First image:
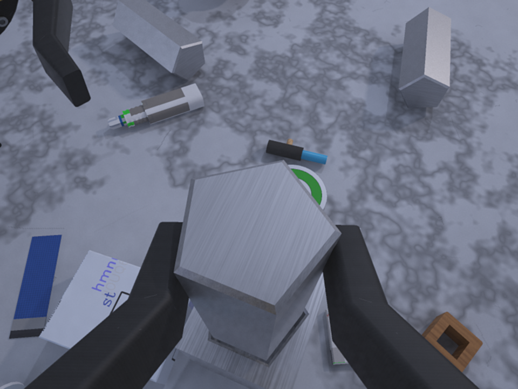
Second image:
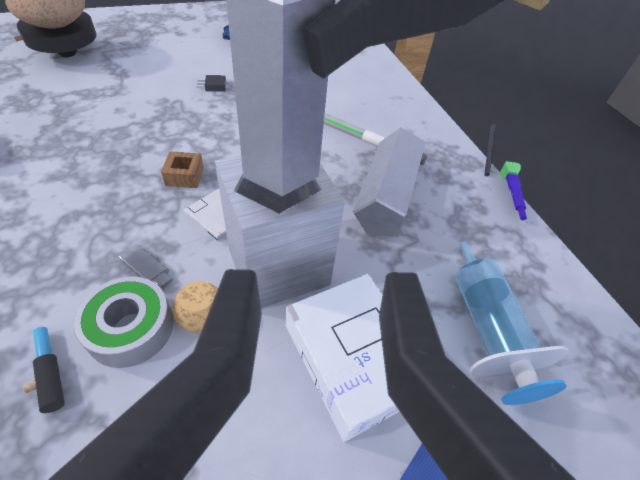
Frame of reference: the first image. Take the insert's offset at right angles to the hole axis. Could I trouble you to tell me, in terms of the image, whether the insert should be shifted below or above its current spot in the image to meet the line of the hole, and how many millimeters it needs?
Above, 1.7 mm
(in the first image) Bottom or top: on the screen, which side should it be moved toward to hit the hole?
top
